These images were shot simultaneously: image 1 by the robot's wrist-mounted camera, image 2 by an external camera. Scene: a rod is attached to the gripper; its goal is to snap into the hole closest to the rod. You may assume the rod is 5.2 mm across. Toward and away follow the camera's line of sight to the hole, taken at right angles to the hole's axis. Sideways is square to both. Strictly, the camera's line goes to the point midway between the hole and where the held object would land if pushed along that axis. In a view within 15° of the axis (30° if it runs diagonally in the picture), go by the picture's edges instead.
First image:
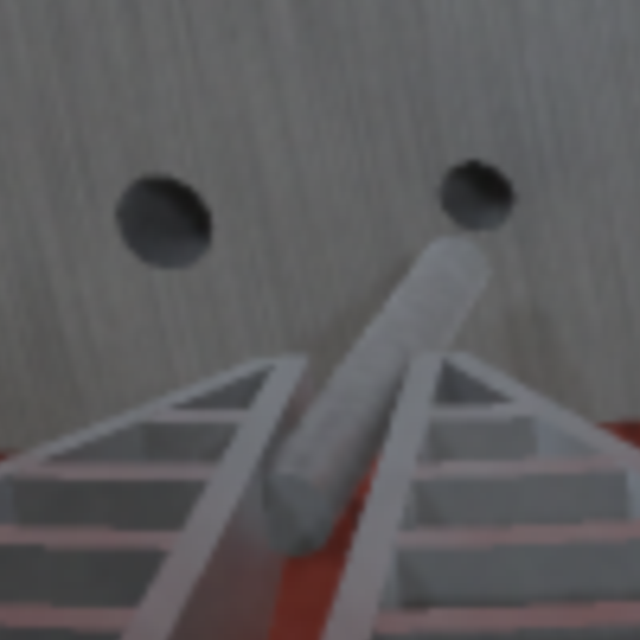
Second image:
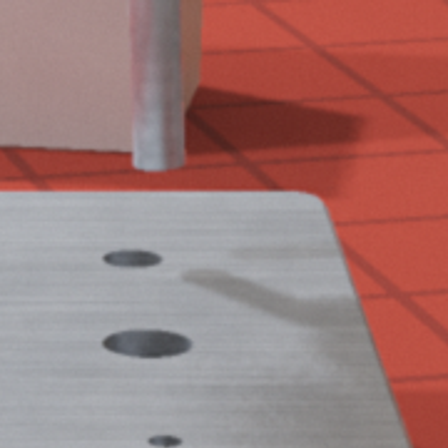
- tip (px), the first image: [454, 268]
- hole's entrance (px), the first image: [476, 196]
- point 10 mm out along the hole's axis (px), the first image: [450, 239]
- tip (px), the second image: [159, 163]
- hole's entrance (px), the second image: [132, 258]
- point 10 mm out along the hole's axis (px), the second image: [135, 164]
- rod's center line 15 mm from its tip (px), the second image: [155, 17]
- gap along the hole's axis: 10 mm
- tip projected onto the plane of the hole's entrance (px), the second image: [156, 259]
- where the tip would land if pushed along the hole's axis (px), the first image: [480, 223]
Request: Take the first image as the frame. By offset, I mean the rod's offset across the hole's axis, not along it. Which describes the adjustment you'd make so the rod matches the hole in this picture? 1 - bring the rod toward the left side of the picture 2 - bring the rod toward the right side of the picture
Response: 1
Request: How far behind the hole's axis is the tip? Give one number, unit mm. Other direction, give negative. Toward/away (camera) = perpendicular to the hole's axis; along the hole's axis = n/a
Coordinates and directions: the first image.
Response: 2
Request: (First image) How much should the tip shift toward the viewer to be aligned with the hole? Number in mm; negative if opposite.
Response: 2
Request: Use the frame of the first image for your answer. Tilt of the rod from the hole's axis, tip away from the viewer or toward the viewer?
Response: away
